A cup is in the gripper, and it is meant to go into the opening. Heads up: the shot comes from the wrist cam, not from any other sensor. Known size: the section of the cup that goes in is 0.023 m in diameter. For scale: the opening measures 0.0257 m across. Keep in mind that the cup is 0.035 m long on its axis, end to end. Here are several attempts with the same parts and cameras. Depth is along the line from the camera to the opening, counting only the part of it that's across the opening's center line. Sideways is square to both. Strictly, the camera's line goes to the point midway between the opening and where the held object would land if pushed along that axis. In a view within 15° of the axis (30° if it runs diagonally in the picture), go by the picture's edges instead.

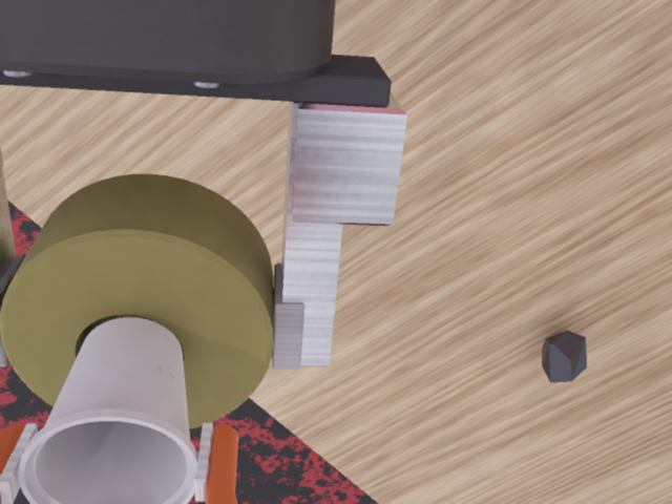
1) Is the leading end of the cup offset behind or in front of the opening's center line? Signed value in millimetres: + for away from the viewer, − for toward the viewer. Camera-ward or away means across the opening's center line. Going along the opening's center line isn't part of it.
-3.2
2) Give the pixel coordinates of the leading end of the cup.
(132, 355)

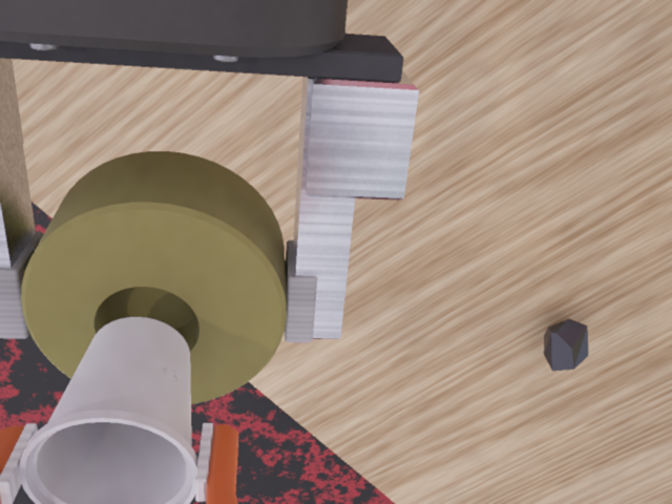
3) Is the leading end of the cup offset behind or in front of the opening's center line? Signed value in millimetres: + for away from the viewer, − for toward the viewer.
0.0
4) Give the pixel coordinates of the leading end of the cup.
(140, 354)

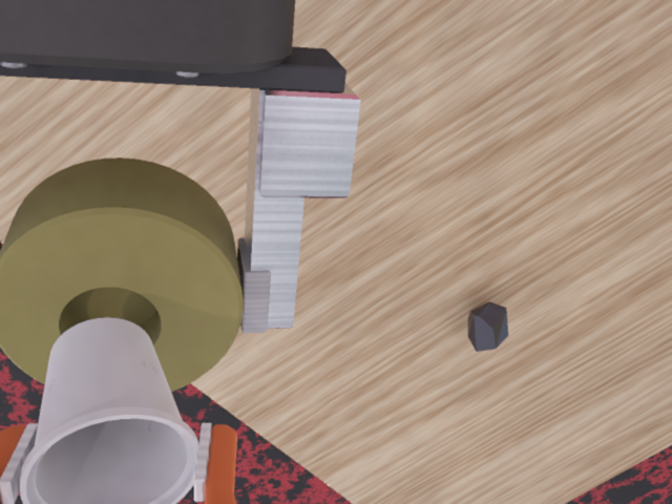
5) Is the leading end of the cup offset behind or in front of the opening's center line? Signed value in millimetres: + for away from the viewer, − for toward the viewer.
-6.5
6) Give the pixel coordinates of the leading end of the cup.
(102, 356)

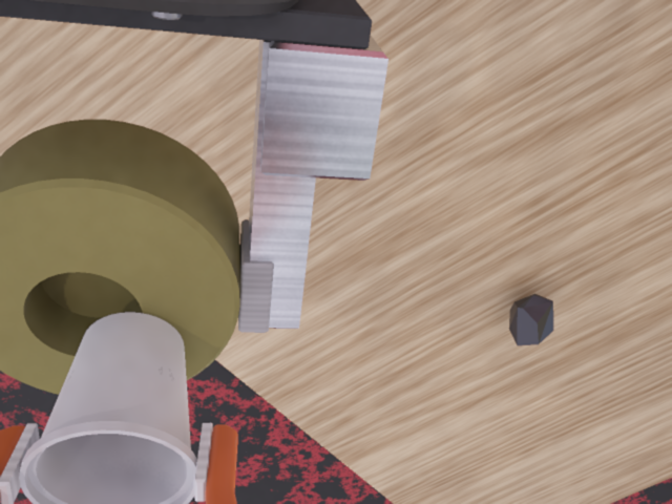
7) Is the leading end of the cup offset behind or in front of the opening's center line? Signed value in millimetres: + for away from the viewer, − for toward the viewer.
6.1
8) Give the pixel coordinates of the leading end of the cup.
(134, 347)
